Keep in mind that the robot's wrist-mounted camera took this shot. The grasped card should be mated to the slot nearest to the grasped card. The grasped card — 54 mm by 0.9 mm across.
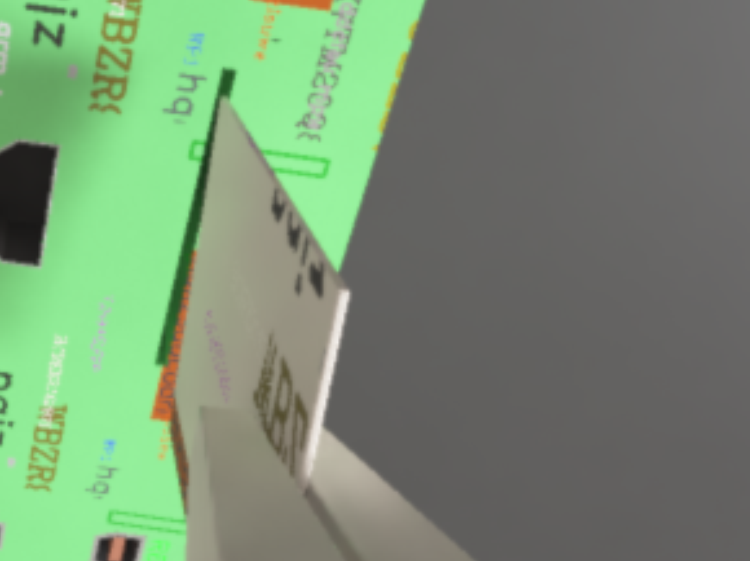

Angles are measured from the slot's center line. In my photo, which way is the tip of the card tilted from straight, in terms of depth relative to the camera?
Away from the camera
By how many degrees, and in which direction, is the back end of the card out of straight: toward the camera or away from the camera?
11°, toward the camera
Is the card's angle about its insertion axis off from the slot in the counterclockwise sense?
Yes.
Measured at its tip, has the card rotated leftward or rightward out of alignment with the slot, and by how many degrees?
Leftward, 4°
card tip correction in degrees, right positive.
4
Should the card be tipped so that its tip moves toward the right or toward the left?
Its tip should move toward the right.
